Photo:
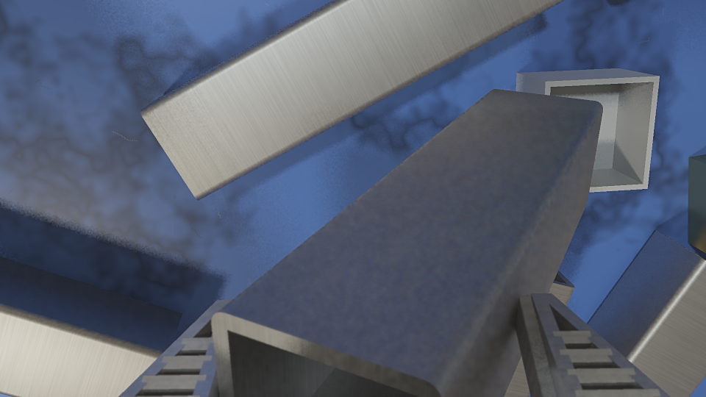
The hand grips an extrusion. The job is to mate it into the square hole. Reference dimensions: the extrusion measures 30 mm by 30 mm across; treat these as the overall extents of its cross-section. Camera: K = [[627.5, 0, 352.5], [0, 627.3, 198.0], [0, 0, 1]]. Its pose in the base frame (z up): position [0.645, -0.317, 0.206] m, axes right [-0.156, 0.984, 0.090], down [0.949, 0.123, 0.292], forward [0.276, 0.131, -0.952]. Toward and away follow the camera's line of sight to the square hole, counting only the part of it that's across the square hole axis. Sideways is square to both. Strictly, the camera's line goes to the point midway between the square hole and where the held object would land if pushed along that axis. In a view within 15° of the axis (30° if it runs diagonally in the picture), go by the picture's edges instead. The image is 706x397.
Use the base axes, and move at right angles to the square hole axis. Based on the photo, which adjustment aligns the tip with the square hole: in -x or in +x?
-x
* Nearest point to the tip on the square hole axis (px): (628, 150)
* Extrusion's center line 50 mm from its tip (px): (483, 221)
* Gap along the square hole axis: 18.3 mm
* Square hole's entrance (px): (598, 136)

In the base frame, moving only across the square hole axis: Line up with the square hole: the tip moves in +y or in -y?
+y

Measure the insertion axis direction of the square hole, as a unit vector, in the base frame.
[0.00, 0.00, -1.00]

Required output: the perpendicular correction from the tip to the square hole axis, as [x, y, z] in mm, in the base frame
[-3.1, 26.0, 0.0]
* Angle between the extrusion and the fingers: 30.8 degrees
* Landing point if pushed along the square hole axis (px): (514, 135)
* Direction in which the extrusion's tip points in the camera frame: [0.46, -0.37, 0.81]

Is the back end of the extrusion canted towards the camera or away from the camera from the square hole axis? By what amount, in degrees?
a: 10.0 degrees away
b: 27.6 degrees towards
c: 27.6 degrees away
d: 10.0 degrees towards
b

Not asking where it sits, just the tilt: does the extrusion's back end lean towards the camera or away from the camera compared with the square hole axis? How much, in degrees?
Towards, 27.6 degrees
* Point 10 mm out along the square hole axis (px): (614, 143)
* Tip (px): (537, 148)

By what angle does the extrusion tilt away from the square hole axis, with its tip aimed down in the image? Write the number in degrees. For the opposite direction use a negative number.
-19.8

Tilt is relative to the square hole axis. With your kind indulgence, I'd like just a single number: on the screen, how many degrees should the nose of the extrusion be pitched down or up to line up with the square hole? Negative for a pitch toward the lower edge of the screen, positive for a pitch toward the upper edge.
-19.8°

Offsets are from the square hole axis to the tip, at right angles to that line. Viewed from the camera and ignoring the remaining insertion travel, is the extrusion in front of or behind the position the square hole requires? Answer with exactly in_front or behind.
in_front

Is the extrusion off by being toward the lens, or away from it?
Toward the lens, 24.0 mm.

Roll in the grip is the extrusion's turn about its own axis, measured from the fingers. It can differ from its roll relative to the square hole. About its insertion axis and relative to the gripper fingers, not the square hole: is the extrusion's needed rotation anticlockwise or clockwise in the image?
anticlockwise

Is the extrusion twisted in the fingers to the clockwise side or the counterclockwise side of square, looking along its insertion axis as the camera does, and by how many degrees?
the clockwise side, 2.7 degrees

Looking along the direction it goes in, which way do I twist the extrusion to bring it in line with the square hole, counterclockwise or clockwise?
Twist it 3.5° counterclockwise.
